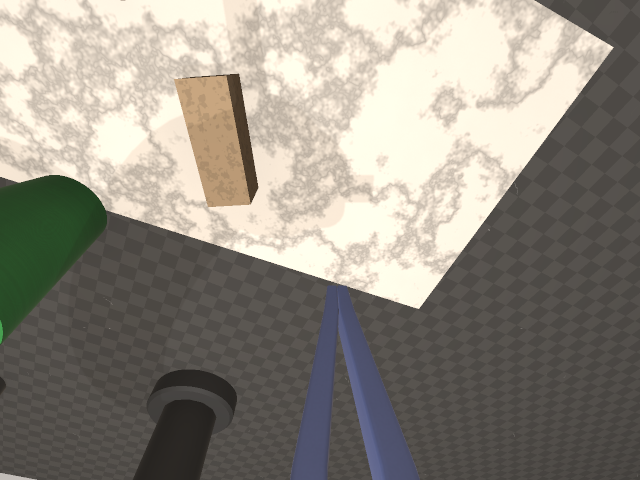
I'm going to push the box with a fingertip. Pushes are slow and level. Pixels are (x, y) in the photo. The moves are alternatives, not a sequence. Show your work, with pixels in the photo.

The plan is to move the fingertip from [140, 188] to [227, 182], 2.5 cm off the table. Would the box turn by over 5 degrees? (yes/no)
Center of mass: [223, 142]
Looking along the push, its line passes 2.2 cm right of the center of mass.
Pushing on the right turns it counterclockwise.
Answer: yes

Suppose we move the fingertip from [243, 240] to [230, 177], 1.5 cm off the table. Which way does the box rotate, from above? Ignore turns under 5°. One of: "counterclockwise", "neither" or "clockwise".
Center of mass: [223, 142]
The line of the push goes through the center of mass.
That leaves almost no lever to turn it.
Answer: neither

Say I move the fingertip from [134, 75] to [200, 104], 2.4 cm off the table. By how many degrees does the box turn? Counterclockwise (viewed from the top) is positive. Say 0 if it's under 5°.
Center of mass: [223, 142]
Looking along the push, its line passes 1.8 cm left of the center of mass.
Pushing on the left turns it clockwise.
Answer: -18

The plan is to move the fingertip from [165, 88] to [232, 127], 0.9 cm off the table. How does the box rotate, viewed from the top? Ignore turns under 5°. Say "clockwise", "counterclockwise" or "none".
Center of mass: [223, 142]
Looking along the push, its line passes 0.9 cm left of the center of mass.
Pushing on the left turns it clockwise.
Answer: clockwise

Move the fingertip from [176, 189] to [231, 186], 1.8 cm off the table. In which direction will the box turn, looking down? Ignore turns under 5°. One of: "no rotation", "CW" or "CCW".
Center of mass: [223, 142]
Looking along the push, its line passes 2.7 cm right of the center of mass.
Pushing on the right turns it counterclockwise.
Answer: CCW

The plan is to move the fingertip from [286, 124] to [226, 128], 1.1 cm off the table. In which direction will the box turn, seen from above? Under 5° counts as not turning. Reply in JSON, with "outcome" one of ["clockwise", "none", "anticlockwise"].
Center of mass: [223, 142]
Looking along the push, its line passes 0.7 cm right of the center of mass.
Pushing on the right turns it counterclockwise.
Answer: {"outcome": "anticlockwise"}
